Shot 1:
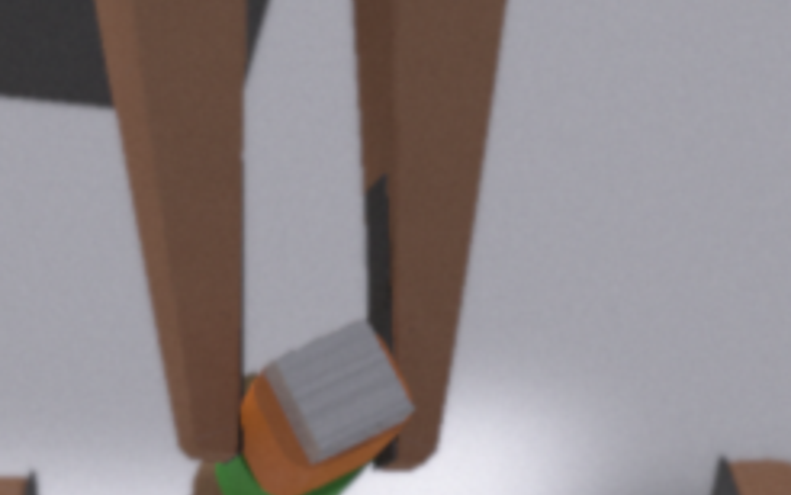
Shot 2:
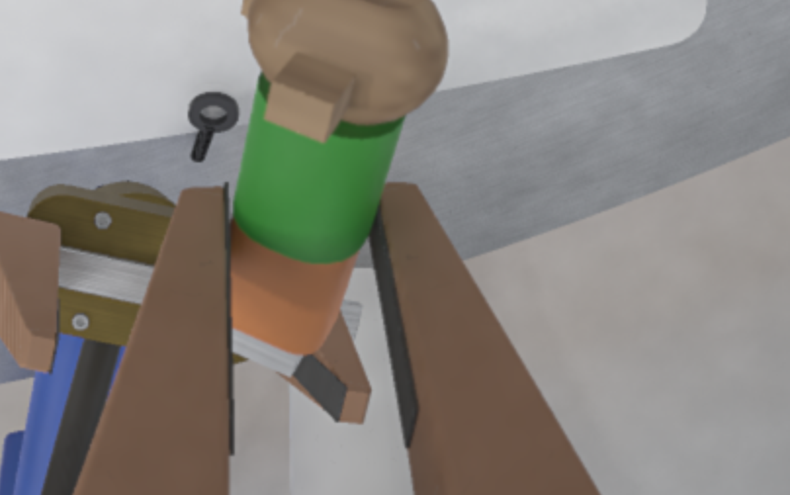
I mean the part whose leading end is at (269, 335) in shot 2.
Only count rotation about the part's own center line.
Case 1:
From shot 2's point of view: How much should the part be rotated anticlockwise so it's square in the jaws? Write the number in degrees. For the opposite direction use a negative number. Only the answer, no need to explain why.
27

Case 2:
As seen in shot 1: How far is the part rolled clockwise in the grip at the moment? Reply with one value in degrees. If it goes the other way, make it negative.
-27

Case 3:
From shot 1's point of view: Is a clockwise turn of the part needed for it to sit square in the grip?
yes

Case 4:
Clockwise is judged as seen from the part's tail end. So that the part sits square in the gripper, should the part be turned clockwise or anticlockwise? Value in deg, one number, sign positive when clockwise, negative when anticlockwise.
-27
